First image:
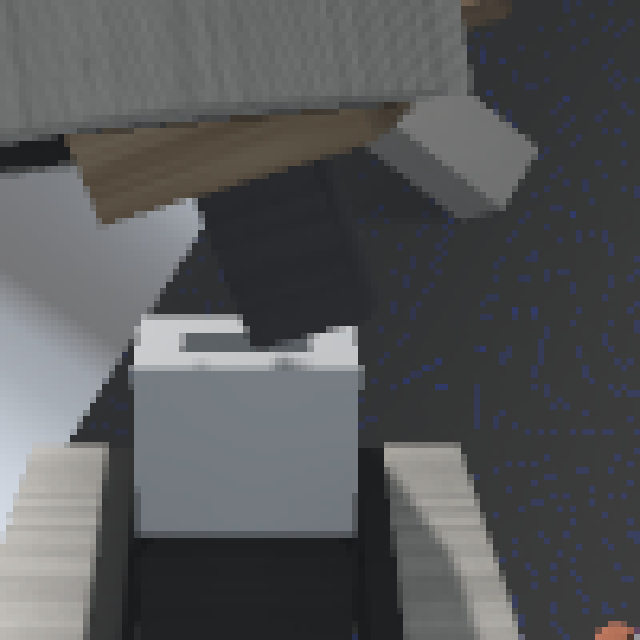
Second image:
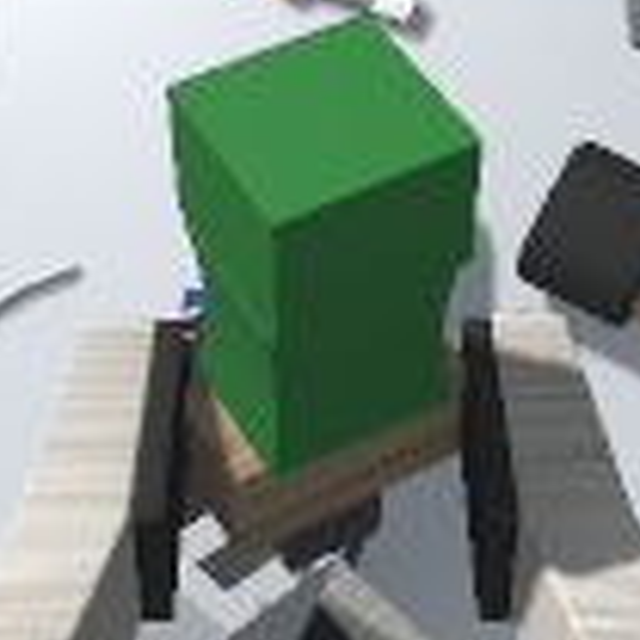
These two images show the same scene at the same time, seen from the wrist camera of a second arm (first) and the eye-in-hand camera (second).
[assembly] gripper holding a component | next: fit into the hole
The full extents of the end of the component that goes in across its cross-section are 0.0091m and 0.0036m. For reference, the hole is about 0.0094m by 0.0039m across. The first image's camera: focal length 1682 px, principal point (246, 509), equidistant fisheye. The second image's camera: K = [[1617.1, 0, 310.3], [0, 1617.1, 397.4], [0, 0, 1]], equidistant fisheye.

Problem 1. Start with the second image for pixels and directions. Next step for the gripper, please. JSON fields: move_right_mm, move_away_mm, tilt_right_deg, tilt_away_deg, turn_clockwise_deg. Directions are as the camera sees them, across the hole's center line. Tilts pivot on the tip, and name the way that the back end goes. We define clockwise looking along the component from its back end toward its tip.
{"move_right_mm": -5.8, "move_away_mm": -3.1, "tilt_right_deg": 14, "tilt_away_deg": 17, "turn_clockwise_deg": -20}

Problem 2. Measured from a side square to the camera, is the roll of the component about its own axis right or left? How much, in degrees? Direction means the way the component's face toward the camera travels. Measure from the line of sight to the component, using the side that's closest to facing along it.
Right, 29.3°

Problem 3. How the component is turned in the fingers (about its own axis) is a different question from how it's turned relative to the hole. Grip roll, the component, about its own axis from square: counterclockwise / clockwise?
Counterclockwise
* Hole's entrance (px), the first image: (246, 341)
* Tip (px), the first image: (318, 327)
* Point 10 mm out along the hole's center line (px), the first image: (246, 209)
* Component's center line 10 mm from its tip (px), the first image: (268, 194)
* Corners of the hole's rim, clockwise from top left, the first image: (182, 332), (310, 332), (312, 351), (180, 351)
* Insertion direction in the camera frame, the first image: [0.00, 0.89, 0.45]
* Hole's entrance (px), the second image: (244, 554)
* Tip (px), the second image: (324, 539)
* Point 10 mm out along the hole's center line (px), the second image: (278, 476)
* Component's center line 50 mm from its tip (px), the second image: (322, 118)
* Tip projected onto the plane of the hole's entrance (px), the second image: (315, 559)
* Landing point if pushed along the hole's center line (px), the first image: (318, 363)
